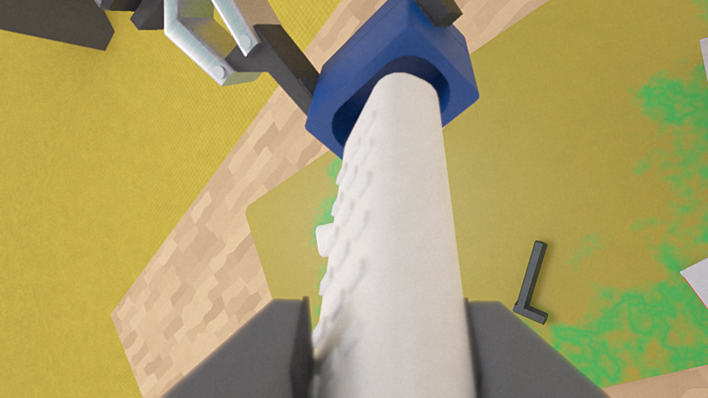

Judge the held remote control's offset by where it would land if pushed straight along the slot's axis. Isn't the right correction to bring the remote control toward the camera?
No
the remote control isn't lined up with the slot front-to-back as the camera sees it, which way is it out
forward, toward the camera
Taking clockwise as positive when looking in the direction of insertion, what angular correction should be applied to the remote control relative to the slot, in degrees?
20°
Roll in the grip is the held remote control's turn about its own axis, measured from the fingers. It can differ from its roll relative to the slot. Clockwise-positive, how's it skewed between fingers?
+26°
